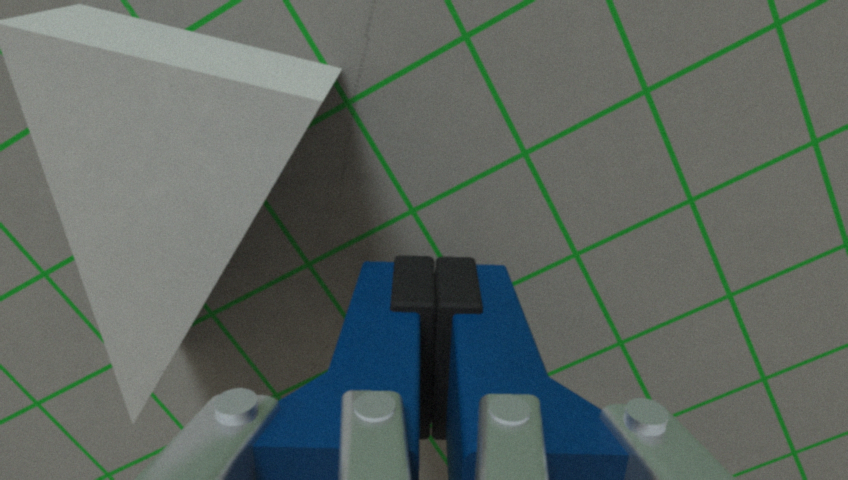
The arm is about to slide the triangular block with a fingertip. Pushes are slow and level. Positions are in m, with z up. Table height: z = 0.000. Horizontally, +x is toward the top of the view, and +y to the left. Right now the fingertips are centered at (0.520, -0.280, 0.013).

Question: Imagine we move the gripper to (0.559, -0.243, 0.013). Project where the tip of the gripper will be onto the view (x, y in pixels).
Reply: (181, 98)

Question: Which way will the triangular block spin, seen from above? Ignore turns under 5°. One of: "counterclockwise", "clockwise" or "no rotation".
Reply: counterclockwise
